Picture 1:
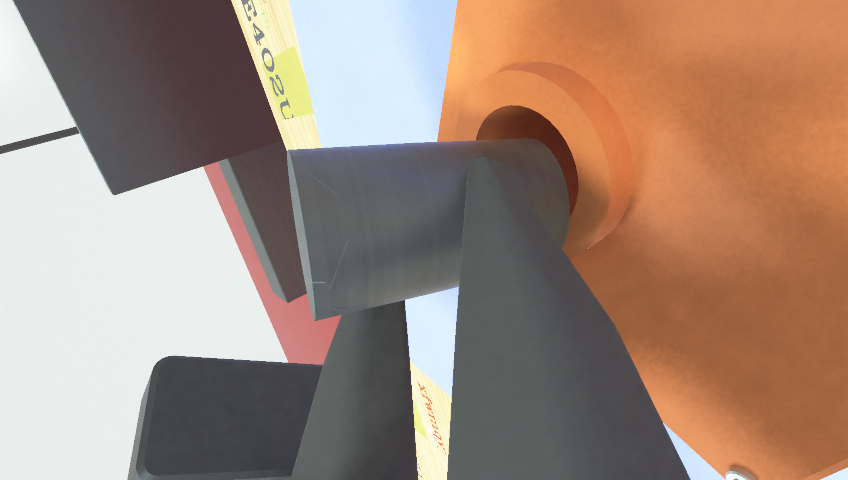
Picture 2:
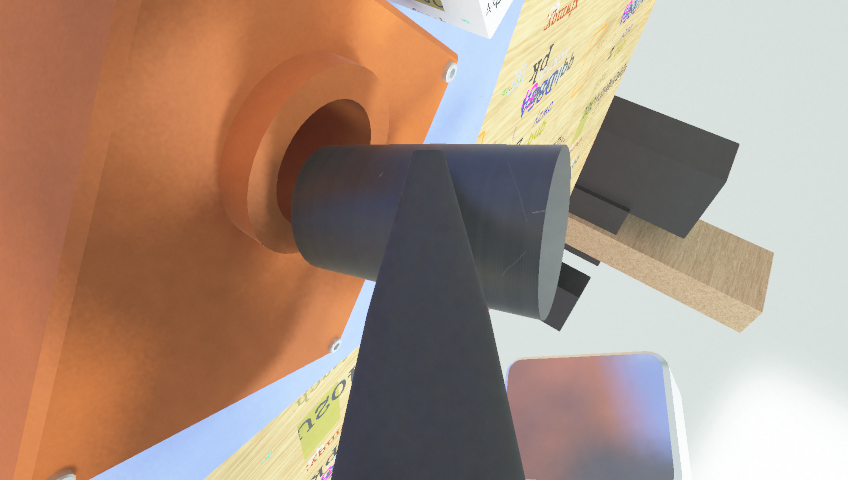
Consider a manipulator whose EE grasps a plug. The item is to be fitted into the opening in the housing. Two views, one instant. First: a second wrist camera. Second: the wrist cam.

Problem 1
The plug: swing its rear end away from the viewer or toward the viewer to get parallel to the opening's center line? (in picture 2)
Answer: Away
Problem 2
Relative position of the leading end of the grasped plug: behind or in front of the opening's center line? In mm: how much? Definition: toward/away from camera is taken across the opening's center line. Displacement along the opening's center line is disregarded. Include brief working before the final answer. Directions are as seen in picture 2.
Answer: Picture 2: leading end at [331, 207], opening at [328, 165]
Picture 1: leading end at [531, 202], opening at [521, 172]
Let g be the gap along the axis, d the offset away from picture 2's camera, and s the offset downward in picture 2
s ≈ 6.7 mm
In picture 2 it looks 4.1 mm out along the axis: 0.84 g + 0.55 d - 0.02 s = 4.1
In picture 1 it looks 0.8 mm out along the axis: 0.73 g - 0.65 d - 0.23 s = 0.8
Solving: g = 4.3 mm, d = 1.2 mm
Final answer: Behind, 1.2 mm
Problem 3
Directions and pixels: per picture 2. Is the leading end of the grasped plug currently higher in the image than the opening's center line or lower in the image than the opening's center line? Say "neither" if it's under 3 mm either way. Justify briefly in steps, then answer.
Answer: Leading end at [331, 207], opening at [328, 165]
Gap along the axis ≈ 4.3 mm
Pushed straight in, it lands at [314, 197]
Its miss has a component of 34.8 px toward the bottom of the picture
Scale that way ≈ 5.22 px/mm
Offset = 34.8 / 5.22 = 6.7 mm
Final answer: Lower
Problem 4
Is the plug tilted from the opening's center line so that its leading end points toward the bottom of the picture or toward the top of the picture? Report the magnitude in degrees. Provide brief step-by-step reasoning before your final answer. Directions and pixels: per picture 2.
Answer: Leading end at [331, 207]
30 mm back along its center line: [483, 225]
If it were straight, that would be at [465, 286]
The difference has a component of 62.1 px toward the top of the picture
At about 5.98 px/mm, that's 62.1 / 5.98 = 10.4 mm
Its rear end leans asin(10.4 / 30) = 20° that way, so its leading end points toward the bottom of the picture
Final answer: Down, 20 deg
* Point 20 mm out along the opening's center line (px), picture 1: [444, 210]
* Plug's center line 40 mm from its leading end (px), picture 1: [312, 234]
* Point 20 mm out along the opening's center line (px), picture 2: [413, 212]
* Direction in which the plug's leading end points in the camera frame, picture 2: [-0.91, -0.13, 0.39]
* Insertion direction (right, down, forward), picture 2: [-0.82, -0.47, 0.33]
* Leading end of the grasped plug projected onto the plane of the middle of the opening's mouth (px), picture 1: [546, 194]
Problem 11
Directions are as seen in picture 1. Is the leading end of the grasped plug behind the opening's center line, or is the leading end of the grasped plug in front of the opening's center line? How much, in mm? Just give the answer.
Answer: In front, 3.2 mm
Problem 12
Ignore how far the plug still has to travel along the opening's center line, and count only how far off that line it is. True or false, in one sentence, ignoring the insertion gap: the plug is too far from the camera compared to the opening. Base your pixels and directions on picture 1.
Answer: False, it is not too far from the camera.
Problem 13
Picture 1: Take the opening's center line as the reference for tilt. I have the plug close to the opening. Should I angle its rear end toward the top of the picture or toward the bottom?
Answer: Bottom
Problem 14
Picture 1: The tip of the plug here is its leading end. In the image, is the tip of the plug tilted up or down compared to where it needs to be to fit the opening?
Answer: down
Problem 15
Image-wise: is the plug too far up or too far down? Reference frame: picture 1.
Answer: Too far down
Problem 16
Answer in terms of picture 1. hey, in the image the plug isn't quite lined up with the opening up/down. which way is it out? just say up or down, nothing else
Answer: down
